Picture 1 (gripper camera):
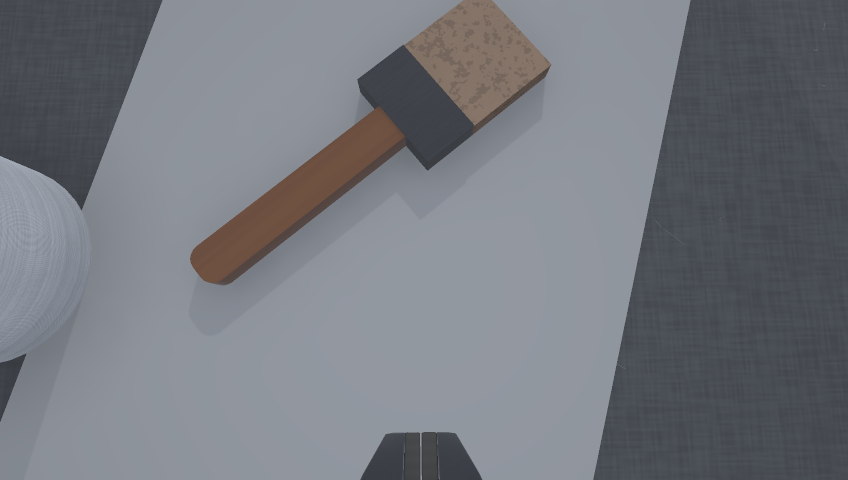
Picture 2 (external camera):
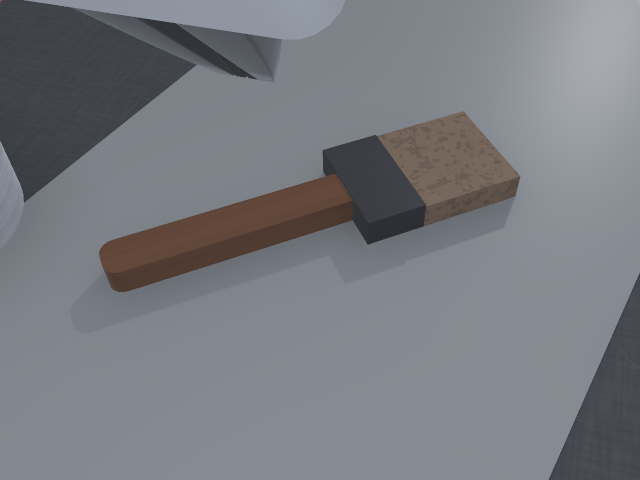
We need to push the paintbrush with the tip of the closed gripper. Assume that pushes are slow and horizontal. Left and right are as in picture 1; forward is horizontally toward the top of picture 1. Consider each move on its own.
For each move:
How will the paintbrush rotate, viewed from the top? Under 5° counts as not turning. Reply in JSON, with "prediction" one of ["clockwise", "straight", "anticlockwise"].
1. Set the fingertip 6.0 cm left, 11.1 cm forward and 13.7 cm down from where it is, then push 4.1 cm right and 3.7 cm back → {"prediction": "anticlockwise"}
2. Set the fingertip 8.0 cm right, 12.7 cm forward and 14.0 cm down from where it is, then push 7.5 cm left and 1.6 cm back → {"prediction": "anticlockwise"}
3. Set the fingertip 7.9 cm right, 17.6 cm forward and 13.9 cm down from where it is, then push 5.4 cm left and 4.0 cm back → {"prediction": "straight"}
